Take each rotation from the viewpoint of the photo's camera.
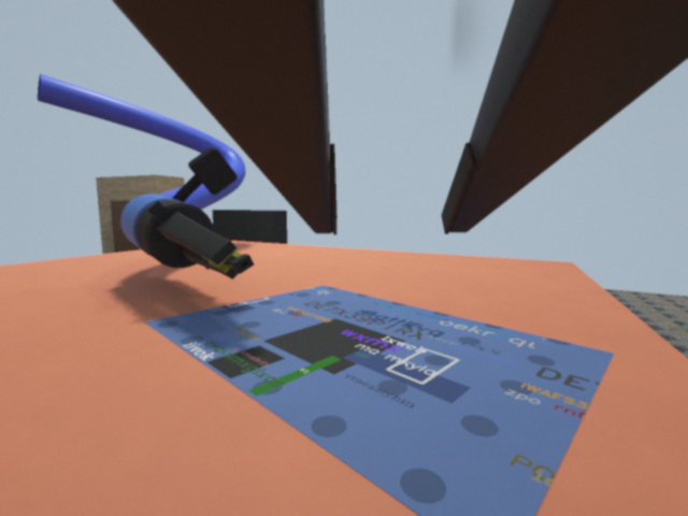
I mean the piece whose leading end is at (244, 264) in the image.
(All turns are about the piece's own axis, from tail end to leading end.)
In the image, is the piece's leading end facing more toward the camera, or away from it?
toward
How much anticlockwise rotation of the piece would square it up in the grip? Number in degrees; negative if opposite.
15
